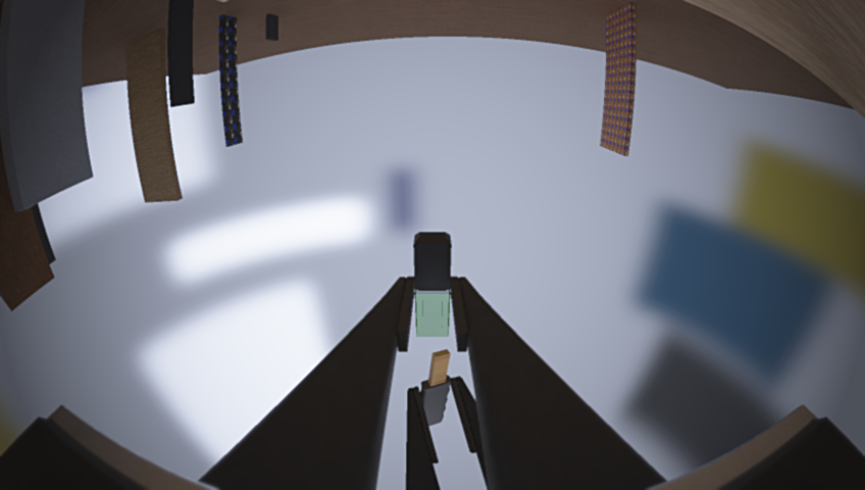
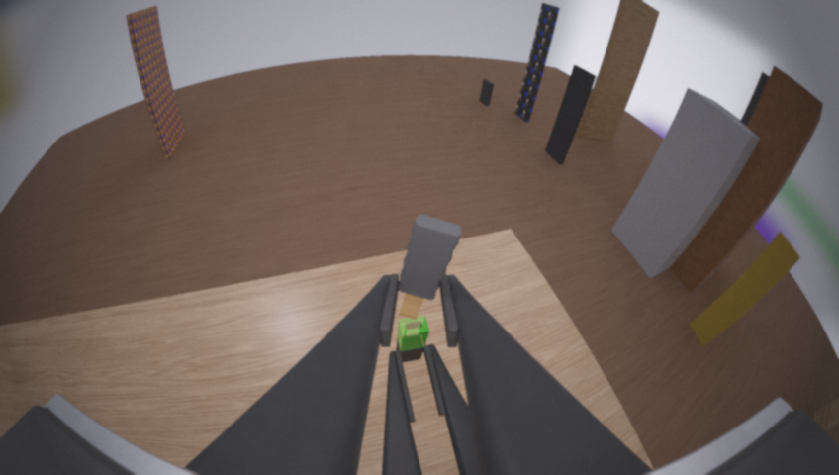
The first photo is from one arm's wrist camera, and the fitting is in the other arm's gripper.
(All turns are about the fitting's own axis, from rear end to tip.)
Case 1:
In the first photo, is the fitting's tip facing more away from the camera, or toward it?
Toward
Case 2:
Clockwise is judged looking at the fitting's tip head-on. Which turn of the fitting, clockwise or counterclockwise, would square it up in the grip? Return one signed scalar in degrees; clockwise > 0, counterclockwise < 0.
12
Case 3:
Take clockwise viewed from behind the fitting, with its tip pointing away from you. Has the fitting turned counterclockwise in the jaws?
No
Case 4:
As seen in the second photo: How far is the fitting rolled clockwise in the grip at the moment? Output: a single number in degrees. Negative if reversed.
12
